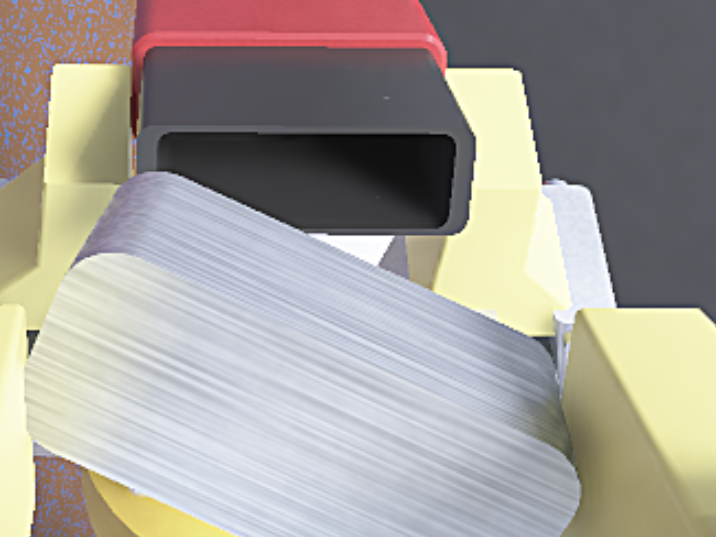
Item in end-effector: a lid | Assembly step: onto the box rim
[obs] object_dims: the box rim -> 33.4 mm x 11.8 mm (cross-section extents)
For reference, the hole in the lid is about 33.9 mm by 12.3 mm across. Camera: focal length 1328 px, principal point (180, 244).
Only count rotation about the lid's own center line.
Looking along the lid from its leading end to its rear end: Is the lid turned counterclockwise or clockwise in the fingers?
Counterclockwise

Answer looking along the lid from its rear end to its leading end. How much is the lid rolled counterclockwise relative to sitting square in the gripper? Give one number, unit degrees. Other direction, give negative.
-23
